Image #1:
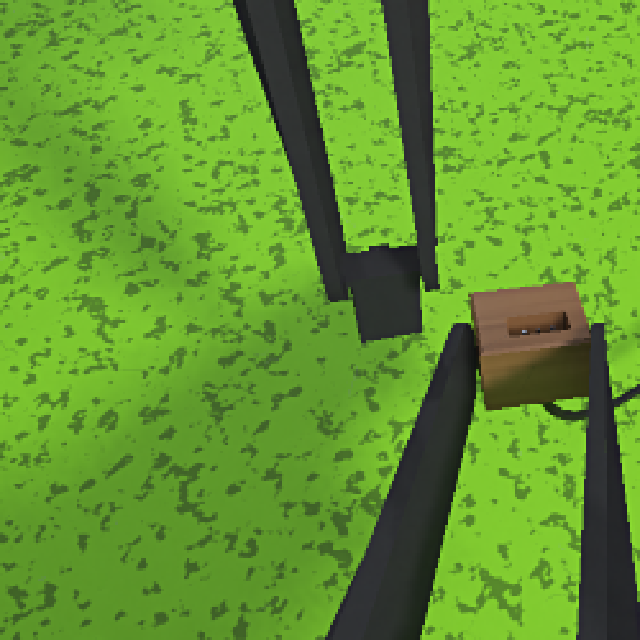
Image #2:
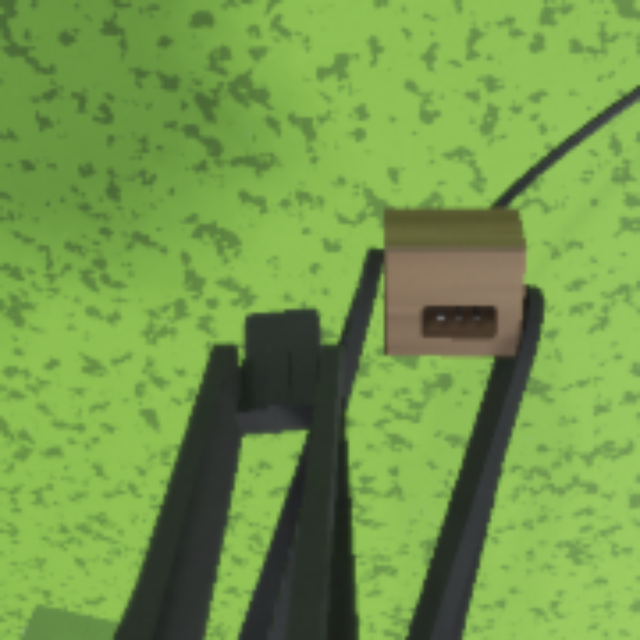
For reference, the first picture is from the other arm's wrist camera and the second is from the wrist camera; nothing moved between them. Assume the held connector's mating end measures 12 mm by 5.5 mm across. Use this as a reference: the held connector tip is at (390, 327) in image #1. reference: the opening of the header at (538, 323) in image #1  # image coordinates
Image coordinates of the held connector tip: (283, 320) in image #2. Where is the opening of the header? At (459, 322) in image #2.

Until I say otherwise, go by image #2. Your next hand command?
Swing the held connector's rear end 4° left and 18° towards the camera, pivoting on its leading end. Turn it 6° clockwise, as seen from its rear end. Shift the held connector 29 mm right. Then guide it straight in.
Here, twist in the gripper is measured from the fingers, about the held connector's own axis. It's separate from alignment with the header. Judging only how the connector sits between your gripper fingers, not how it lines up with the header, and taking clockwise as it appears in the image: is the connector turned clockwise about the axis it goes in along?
No
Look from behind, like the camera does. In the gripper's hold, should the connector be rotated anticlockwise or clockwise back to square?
It should be rotated clockwise by 6 degrees.
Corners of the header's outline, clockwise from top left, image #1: (505, 318), (565, 310), (571, 329), (509, 337)
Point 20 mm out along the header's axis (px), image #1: (535, 241)
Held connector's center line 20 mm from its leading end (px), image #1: (382, 265)
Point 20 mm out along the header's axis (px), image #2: (465, 387)
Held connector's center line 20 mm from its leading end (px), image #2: (281, 416)
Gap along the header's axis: 3 mm
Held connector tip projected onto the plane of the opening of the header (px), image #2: (284, 313)
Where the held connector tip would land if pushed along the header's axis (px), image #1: (391, 336)
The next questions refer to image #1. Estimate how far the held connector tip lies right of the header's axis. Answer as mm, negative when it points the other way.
-29
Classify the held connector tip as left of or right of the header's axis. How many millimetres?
Left, 29 mm
